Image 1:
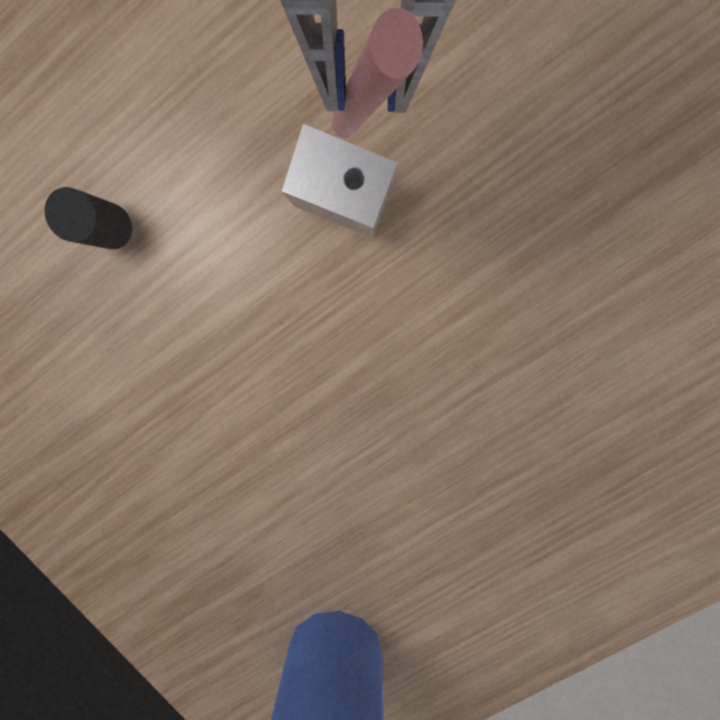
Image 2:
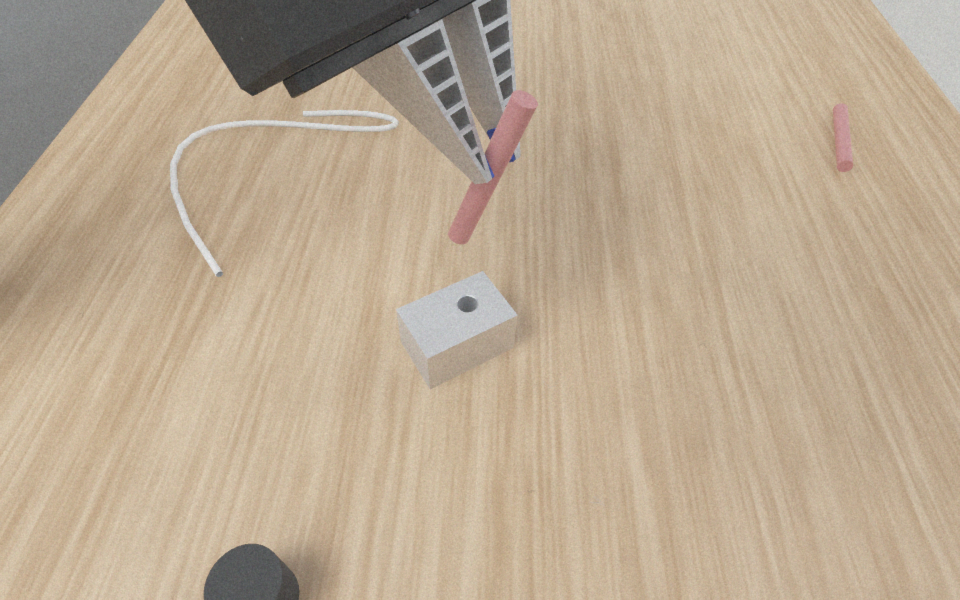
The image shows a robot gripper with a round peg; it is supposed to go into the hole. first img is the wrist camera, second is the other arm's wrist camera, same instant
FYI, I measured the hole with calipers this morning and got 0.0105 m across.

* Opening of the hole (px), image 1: (353, 178)
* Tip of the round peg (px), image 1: (344, 122)
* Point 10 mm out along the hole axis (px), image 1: (353, 171)
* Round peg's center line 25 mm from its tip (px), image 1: (355, 106)
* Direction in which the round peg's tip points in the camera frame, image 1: [-0.17, -0.42, 0.89]
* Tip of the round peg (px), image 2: (458, 235)
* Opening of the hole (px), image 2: (467, 303)
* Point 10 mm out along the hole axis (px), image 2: (467, 291)
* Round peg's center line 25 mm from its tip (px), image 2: (477, 196)
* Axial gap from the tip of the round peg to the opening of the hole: 0.0479 m
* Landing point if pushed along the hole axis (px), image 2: (459, 301)
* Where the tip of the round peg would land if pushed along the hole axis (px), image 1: (351, 169)
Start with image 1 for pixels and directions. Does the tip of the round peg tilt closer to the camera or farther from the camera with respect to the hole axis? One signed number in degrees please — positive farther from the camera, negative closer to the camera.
17
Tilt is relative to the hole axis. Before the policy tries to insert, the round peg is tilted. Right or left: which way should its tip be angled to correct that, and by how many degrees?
Right, 9 degrees
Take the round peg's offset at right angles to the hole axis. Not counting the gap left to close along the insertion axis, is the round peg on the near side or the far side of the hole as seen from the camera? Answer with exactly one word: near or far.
far
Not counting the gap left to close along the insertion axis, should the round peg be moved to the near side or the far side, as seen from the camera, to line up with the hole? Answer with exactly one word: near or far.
near
